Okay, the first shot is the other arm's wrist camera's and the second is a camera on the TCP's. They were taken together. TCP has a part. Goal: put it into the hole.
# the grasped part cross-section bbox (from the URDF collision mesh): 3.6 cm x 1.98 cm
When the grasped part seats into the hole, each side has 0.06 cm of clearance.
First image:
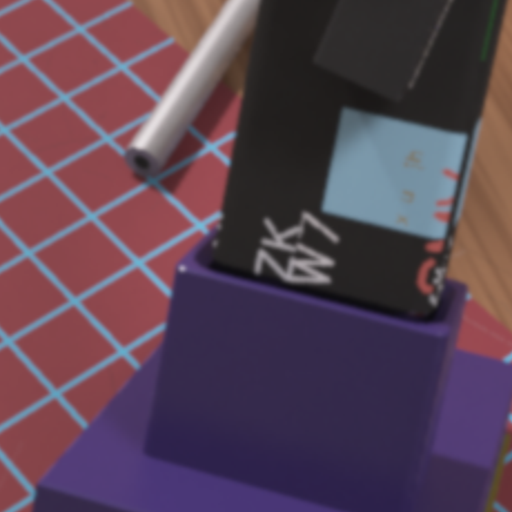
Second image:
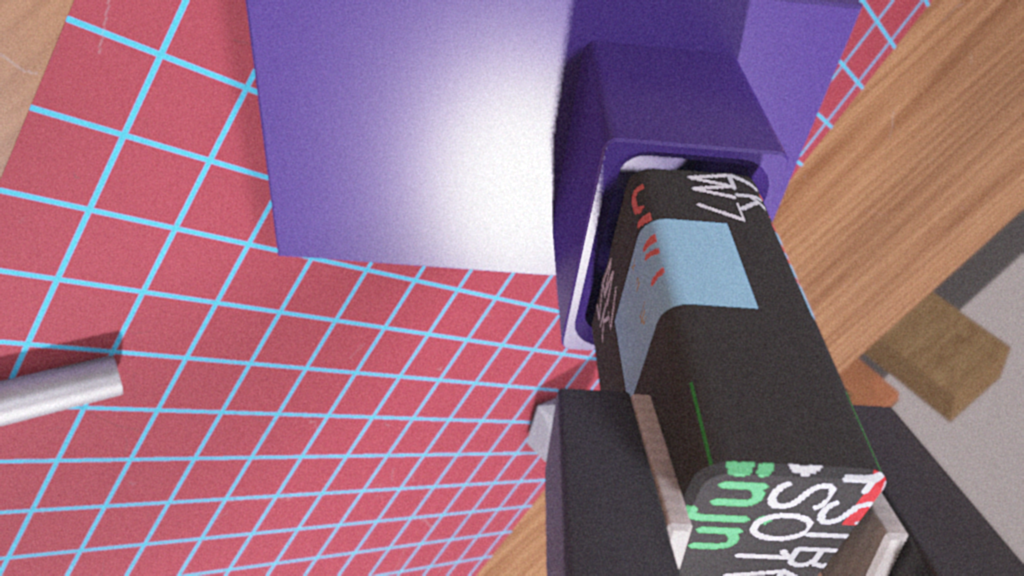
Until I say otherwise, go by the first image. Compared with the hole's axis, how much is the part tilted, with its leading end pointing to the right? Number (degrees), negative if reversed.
-0.1

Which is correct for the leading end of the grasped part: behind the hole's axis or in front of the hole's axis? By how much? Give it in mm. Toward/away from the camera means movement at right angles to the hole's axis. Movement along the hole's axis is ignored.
in front, 0.4 mm

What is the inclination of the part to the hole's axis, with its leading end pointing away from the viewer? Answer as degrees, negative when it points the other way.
-0.1

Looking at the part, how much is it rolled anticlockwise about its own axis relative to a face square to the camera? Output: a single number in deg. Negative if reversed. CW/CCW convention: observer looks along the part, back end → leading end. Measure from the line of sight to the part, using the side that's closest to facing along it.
-7.6
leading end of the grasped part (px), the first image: [328, 274]
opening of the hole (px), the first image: [326, 274]
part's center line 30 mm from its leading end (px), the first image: [365, 96]
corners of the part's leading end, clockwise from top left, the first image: [240, 234], [440, 284], [424, 318], [212, 264]
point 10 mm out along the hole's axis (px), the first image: [338, 216]
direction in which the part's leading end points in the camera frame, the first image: [-0.17, 0.95, 0.27]
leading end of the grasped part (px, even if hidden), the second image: [667, 261]
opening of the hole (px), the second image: [664, 262]
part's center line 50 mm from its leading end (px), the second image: [739, 542]
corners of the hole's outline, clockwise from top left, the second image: [624, 161], [762, 172], [696, 344], [582, 337]
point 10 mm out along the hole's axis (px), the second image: [674, 304]
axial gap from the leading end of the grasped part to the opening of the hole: 0.2 mm
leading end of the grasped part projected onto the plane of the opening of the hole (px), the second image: [667, 260]
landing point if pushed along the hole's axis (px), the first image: [328, 275]

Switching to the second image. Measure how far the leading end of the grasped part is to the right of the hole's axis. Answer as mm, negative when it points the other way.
0.5
